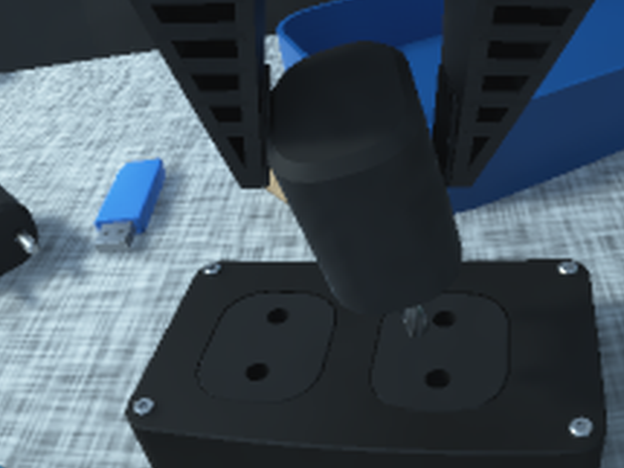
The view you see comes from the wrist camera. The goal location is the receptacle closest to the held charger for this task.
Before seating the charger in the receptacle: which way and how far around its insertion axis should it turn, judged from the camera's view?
clockwise 12°
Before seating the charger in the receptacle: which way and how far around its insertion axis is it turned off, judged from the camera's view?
counterclockwise 12°
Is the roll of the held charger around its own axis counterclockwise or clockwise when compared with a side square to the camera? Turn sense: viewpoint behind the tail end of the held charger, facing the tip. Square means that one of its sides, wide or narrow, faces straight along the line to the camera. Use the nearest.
Clockwise
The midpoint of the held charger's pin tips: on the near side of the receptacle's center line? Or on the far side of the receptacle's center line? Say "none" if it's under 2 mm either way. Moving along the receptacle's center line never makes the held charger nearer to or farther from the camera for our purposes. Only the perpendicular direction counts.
none
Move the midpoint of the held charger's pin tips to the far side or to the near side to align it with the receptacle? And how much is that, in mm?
Far side, 0.7 mm
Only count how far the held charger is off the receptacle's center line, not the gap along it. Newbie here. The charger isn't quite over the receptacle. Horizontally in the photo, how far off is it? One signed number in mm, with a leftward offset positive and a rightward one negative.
+5.2 mm
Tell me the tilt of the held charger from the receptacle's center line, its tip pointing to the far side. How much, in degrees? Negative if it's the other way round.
10
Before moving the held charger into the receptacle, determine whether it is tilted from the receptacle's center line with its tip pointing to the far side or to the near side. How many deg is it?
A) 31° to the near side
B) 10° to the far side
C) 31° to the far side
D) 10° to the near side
B
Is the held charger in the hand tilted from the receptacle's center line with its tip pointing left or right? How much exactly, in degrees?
Right, 9°
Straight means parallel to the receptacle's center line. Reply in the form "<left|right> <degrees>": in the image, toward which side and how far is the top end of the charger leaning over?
left 9
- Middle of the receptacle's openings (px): [441, 347]
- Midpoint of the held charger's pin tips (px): [412, 294]
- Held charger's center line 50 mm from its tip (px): [341, 111]
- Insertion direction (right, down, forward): [0.16, 0.88, 0.45]
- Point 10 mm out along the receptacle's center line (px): [439, 315]
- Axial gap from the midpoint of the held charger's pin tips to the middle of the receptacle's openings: 17.6 mm
